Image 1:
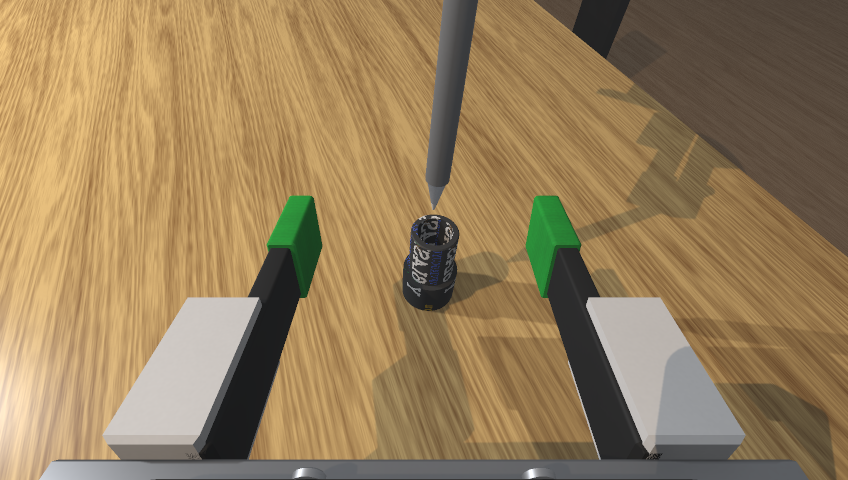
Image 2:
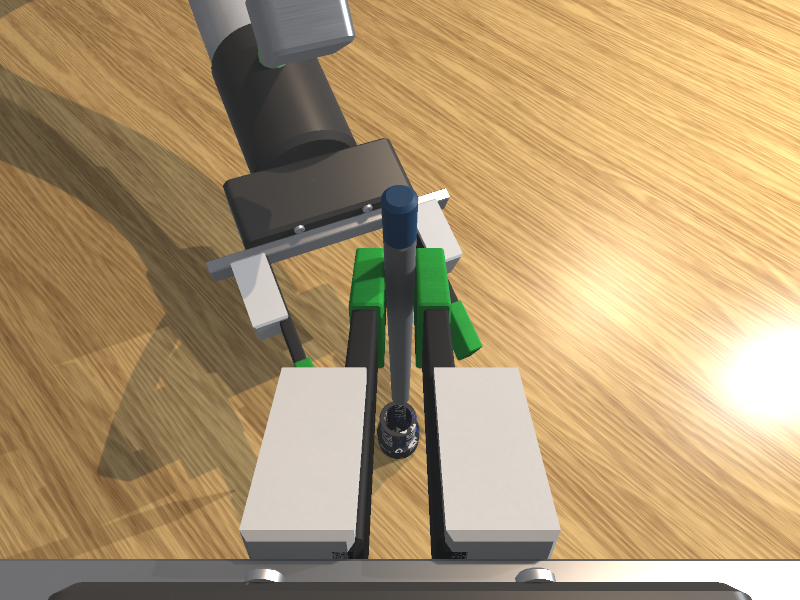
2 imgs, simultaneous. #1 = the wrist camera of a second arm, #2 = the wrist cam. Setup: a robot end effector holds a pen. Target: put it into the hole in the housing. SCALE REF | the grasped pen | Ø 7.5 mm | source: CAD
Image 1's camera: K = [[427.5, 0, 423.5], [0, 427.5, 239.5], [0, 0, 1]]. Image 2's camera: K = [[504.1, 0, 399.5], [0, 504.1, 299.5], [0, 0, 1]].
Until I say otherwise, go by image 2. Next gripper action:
Shift the pen 1.9 mm towards the camera. Then push it straight in.
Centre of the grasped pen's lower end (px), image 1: (433, 209)
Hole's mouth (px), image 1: (435, 231)
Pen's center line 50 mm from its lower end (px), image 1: (452, 66)
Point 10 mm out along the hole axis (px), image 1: (437, 212)
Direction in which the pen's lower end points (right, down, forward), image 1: [-0.08, 0.65, 0.76]
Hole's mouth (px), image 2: (398, 418)
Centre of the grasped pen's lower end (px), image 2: (400, 405)
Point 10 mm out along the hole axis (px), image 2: (398, 411)
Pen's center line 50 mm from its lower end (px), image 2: (400, 364)
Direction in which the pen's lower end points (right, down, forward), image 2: [0.00, 0.48, 0.88]
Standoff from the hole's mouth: 12.7 mm
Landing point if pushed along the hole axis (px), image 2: (400, 414)
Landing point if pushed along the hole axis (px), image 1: (430, 234)
